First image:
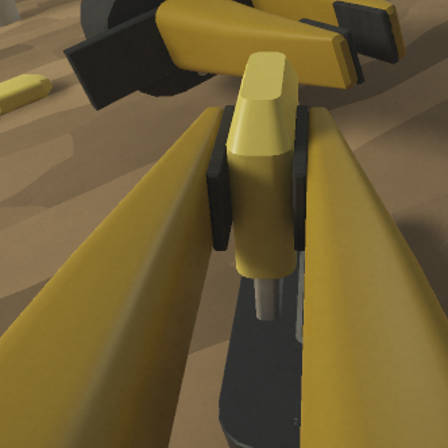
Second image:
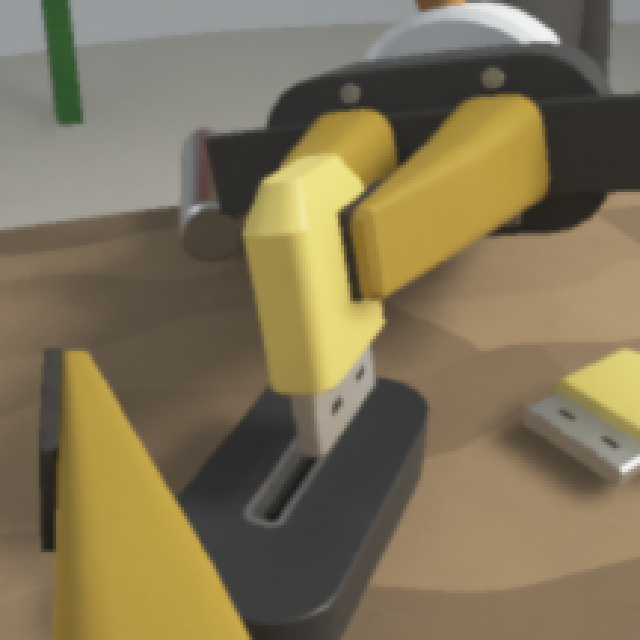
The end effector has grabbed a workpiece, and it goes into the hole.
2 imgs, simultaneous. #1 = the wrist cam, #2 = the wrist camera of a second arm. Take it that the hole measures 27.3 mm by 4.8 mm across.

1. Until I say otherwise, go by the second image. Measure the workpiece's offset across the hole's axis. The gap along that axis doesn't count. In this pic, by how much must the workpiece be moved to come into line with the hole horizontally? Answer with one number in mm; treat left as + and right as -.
+7 mm
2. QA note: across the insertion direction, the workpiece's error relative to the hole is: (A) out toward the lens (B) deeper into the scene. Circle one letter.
B
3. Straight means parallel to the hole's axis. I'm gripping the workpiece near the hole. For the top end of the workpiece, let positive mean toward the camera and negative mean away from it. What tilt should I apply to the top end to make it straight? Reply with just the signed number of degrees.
8
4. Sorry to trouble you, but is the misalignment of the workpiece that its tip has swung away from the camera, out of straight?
No
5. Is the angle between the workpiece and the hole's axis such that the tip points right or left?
right
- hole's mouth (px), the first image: x=314, y=289
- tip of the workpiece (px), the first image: x=273, y=267
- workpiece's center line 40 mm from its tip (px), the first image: x=264, y=79
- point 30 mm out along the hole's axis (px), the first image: x=282, y=162
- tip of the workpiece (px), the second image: x=340, y=417
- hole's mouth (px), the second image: x=294, y=471
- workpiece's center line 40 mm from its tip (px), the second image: x=301, y=174
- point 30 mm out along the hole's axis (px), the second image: x=297, y=310
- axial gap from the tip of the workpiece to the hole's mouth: 10 mm
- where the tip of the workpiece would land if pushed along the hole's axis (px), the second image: x=337, y=466
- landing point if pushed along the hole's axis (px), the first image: x=284, y=307
